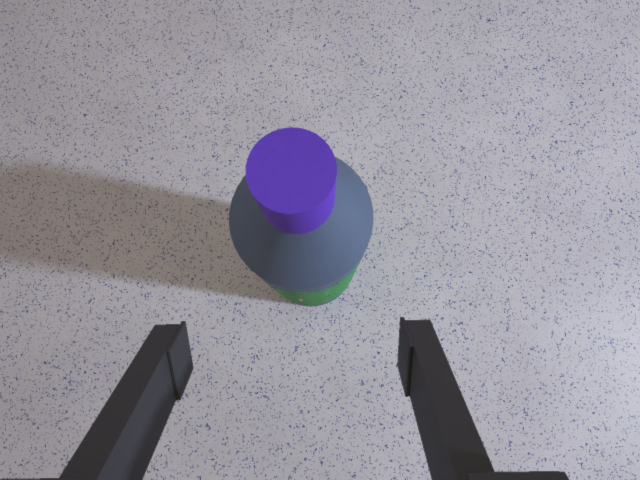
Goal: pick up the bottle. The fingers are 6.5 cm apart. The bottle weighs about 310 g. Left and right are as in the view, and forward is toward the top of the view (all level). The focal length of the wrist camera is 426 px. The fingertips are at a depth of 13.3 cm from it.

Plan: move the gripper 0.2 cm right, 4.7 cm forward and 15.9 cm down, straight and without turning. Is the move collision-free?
No.

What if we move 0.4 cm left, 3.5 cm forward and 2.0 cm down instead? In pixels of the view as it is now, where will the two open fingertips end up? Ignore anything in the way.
[201, 246] and [374, 243]

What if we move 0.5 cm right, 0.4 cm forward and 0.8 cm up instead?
[199, 332] and [420, 328]
